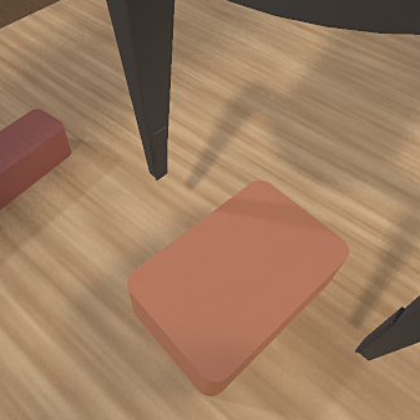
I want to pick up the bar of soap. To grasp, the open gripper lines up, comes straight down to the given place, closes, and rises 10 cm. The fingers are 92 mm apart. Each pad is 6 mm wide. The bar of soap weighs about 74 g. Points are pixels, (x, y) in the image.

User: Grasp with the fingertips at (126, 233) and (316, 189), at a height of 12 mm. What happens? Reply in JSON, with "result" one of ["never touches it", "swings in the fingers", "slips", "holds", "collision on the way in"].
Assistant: {"result": "slips"}
